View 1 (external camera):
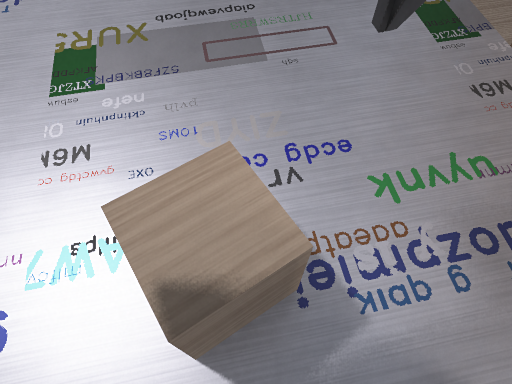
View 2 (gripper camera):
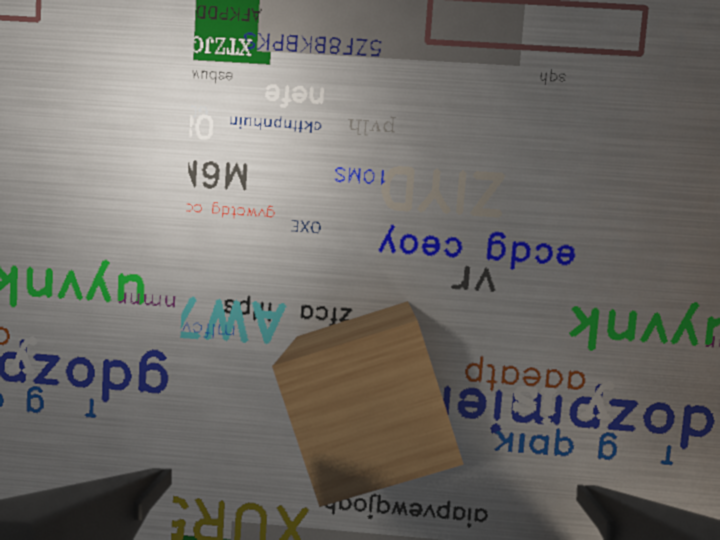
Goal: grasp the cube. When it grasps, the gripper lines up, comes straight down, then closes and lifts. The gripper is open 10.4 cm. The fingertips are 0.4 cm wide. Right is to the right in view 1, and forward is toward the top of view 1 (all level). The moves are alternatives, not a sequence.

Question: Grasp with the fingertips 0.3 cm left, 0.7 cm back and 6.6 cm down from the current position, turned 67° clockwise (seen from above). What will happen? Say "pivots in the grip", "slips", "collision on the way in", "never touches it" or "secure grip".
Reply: never touches it

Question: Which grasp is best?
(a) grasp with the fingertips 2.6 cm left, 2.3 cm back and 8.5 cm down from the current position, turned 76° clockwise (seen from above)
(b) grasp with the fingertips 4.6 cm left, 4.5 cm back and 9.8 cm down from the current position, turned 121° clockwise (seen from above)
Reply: (a)

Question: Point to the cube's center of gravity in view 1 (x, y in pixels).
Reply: [212, 253]

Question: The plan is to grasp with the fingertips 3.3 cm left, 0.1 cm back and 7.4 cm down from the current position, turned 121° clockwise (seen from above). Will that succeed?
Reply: No.

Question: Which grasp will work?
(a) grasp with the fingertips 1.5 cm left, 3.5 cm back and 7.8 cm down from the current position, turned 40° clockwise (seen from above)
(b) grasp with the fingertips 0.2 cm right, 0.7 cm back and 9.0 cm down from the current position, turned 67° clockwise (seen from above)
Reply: (b)

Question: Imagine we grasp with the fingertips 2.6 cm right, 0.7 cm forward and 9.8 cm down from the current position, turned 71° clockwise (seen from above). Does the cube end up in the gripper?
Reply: Yes

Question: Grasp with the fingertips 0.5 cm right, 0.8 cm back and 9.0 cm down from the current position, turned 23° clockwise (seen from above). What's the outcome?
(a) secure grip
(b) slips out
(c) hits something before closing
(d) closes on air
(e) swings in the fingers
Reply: a

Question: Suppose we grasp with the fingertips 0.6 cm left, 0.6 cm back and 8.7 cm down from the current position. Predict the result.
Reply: It's held firmly, and lifts cleanly.

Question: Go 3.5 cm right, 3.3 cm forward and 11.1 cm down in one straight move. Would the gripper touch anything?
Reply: Yes.

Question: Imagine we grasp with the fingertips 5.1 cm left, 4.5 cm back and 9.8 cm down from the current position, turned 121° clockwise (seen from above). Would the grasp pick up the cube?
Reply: No

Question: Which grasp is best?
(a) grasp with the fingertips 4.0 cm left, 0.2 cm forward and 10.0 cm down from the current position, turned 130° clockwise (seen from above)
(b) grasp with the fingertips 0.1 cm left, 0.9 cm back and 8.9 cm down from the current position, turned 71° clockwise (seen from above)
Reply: (b)
